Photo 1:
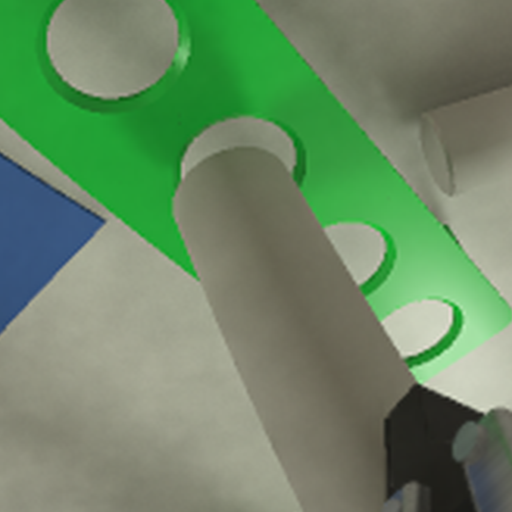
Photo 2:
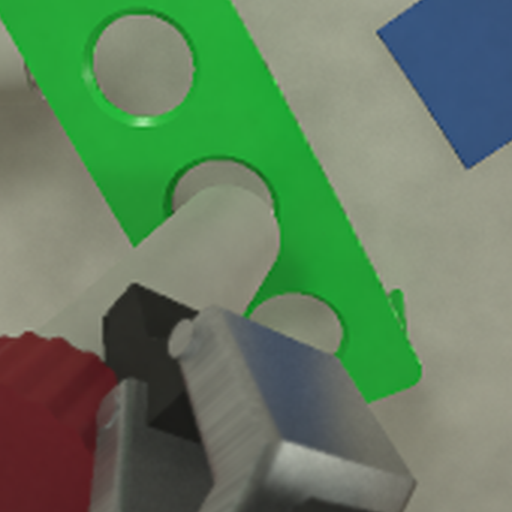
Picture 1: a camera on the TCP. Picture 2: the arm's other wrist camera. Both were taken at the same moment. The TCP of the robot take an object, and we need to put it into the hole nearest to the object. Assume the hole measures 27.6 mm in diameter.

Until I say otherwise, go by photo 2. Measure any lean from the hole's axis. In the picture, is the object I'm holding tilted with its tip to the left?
No
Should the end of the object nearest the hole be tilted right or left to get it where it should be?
left
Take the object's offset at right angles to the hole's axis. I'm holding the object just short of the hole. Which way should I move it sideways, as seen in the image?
Left.
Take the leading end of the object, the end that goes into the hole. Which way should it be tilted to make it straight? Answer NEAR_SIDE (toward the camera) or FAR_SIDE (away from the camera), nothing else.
NEAR_SIDE
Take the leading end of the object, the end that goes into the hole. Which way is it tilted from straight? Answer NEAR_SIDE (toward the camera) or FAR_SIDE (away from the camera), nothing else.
FAR_SIDE
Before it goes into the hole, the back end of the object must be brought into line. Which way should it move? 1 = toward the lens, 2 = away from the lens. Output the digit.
2
